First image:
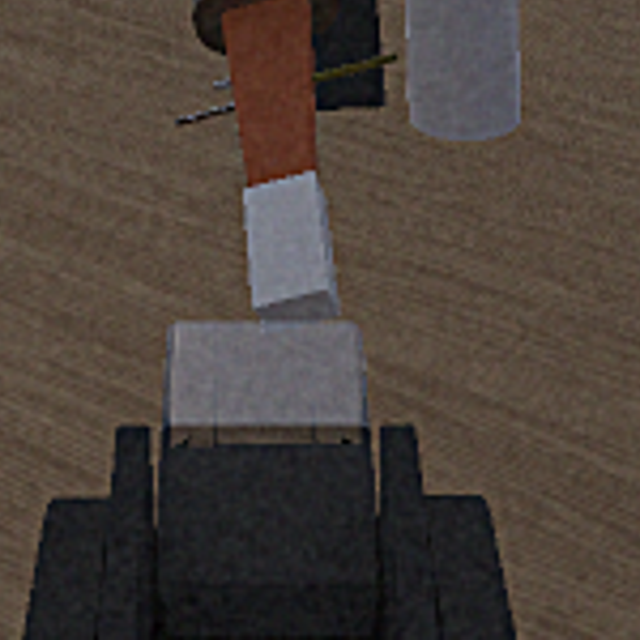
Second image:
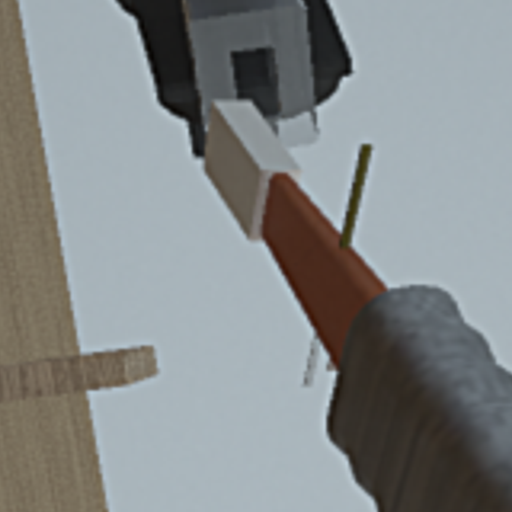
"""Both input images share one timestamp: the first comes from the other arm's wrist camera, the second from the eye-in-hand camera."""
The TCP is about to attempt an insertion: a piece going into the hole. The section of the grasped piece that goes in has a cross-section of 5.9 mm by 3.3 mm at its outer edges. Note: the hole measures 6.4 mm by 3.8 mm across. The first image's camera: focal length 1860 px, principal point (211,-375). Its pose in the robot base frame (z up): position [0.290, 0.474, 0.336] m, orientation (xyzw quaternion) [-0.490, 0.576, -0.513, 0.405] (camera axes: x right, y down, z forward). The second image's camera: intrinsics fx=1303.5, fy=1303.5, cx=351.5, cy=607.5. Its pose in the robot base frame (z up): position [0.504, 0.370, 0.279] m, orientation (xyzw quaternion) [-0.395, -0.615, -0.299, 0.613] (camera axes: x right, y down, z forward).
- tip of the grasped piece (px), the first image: (296,312)
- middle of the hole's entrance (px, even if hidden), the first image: (265,388)
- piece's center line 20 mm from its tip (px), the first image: (276,120)
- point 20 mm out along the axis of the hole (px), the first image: (262,214)
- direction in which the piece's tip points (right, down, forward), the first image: [0.04, 0.48, -0.88]
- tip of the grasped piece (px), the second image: (225,134)
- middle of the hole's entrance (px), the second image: (256,84)
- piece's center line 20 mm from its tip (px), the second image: (315,263)
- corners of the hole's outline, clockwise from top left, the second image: (230,52), (273,46), (281,115), (240,121)
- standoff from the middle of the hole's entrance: 13.3 mm
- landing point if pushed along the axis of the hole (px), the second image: (209,64)
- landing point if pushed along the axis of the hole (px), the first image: (301,437)
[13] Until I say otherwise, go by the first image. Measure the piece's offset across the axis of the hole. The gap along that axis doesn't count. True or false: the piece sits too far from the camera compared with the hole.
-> True
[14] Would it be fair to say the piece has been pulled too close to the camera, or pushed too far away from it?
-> pushed
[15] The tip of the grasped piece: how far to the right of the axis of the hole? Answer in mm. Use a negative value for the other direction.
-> 2.4
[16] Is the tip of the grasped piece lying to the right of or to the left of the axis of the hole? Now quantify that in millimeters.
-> 2.4 mm right
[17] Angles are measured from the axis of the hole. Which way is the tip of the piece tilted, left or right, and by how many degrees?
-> Right, 3 degrees
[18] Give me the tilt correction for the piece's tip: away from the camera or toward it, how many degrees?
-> Toward the camera, 13°
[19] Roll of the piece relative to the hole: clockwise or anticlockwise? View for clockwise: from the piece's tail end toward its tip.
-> clockwise
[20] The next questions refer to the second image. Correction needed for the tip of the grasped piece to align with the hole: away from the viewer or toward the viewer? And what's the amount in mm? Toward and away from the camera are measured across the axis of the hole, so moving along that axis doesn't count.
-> 2.8 mm away
